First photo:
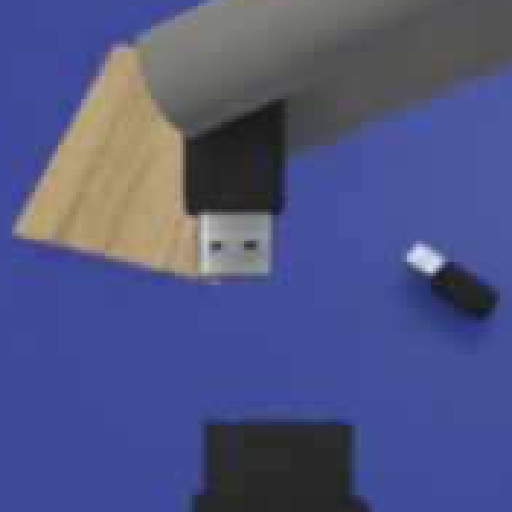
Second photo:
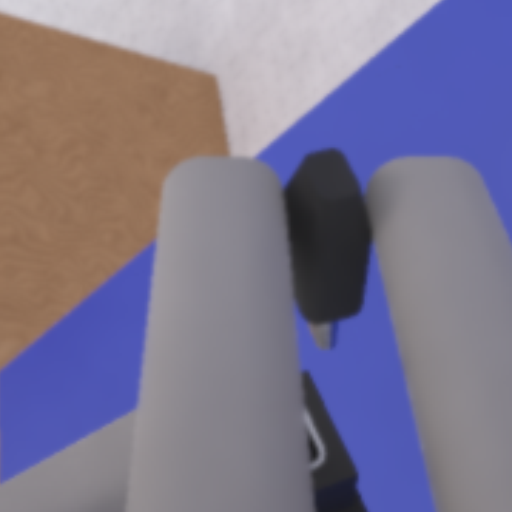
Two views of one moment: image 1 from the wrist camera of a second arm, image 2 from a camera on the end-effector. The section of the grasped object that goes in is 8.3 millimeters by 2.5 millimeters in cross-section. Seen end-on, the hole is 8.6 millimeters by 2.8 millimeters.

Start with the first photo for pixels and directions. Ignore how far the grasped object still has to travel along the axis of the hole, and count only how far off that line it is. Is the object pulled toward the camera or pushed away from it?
pushed
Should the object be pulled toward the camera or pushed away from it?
pulled
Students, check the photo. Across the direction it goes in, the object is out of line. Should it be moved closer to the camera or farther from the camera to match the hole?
Closer
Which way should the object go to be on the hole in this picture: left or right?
right
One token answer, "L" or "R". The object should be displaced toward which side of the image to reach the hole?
R
